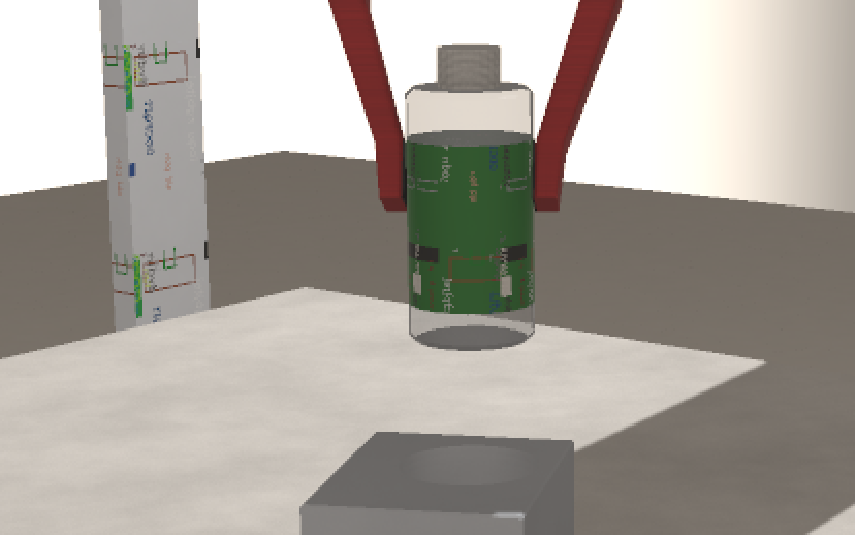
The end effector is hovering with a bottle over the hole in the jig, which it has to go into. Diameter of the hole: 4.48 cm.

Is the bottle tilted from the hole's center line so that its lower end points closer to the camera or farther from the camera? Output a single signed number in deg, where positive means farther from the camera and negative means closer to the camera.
0.0

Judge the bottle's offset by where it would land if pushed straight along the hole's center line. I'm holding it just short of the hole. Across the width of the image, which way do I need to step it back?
To the left.

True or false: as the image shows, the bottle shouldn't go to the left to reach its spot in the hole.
False
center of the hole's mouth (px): (469, 464)
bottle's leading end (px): (472, 337)
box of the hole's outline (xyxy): [399, 445, 539, 485]
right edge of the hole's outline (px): (539, 463)
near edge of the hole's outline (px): (469, 485)
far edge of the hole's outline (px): (469, 445)
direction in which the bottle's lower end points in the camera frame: [0.00, 0.98, 0.20]
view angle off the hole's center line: 73.5°
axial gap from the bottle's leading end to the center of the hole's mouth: 41.3 mm
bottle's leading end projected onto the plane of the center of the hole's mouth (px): (473, 464)
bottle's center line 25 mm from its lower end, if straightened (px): (470, 259)
